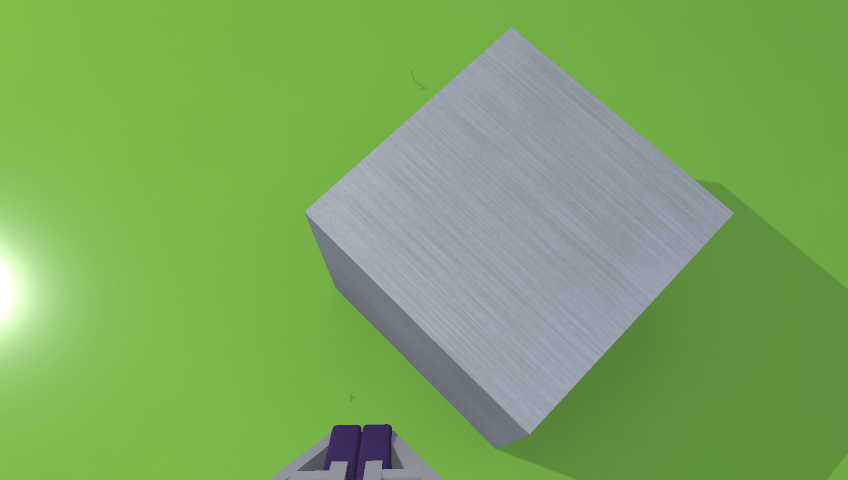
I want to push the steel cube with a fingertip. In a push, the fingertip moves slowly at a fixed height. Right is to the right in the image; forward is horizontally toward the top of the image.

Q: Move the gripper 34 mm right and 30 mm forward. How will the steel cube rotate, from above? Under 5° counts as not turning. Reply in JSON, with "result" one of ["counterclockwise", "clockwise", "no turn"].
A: {"result": "counterclockwise"}
